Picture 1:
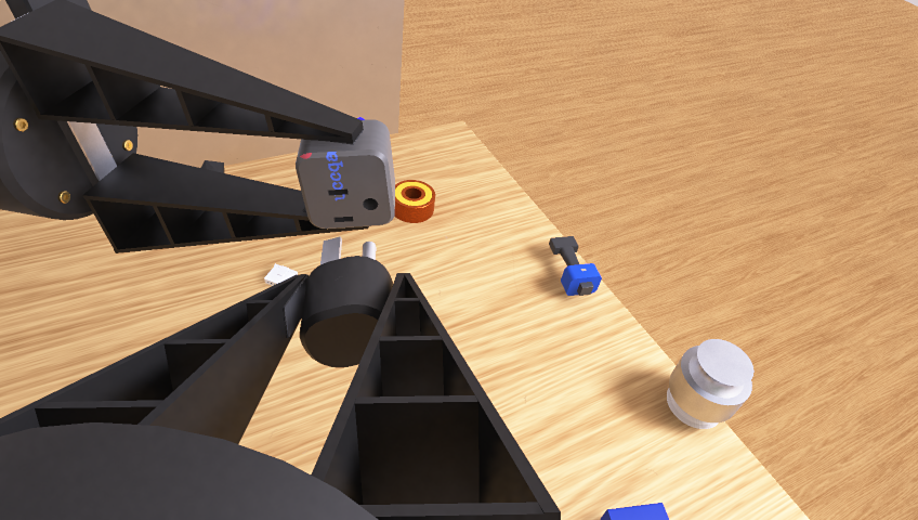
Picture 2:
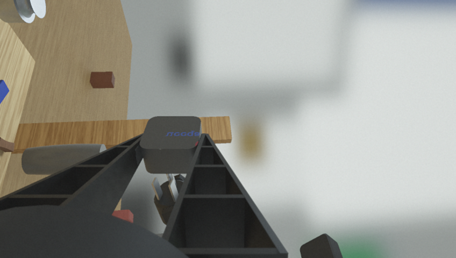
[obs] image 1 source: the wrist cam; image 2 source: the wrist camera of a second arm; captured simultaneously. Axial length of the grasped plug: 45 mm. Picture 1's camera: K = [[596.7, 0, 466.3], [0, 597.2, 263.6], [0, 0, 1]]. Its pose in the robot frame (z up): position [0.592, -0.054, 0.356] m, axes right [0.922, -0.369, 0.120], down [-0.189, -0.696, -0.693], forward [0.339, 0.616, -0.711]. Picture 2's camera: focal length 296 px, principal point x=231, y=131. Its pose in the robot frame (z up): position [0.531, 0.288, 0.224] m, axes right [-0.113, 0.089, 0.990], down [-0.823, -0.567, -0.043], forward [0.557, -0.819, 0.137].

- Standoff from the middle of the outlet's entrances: 19.8 mm
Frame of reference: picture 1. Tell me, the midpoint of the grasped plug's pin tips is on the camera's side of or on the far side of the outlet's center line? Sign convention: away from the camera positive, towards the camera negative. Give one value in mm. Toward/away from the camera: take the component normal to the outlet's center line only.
4.5
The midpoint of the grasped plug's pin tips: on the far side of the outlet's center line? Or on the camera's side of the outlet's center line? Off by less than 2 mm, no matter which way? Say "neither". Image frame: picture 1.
Far side
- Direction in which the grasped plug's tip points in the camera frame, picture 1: [-0.11, -0.61, 0.78]
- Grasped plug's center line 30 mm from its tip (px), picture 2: x=174, y=201
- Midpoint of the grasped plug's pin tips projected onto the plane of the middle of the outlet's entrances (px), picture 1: x=356, y=215
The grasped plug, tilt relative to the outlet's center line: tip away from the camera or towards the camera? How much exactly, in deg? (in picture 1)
Away, 6°
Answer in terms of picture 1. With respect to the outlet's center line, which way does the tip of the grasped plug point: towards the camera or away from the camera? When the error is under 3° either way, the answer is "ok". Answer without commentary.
Away
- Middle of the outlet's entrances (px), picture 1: x=354, y=205
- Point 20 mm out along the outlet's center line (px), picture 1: x=351, y=240
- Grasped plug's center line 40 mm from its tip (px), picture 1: x=348, y=329
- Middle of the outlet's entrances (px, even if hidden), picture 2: x=167, y=155
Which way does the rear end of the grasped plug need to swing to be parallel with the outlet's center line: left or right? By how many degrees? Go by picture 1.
Left, 1°
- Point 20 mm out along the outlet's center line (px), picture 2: x=171, y=175
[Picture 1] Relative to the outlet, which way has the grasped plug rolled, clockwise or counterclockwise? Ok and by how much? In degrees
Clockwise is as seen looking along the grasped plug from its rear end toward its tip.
Counterclockwise, 12°
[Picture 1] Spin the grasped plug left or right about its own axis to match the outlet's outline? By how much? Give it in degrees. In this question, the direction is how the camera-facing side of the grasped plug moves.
Right, 12°
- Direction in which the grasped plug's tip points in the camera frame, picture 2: [-0.09, -0.76, -0.64]
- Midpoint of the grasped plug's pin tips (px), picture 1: x=353, y=250
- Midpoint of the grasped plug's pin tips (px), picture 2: x=165, y=175
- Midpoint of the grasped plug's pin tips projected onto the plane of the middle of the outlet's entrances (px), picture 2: x=161, y=155
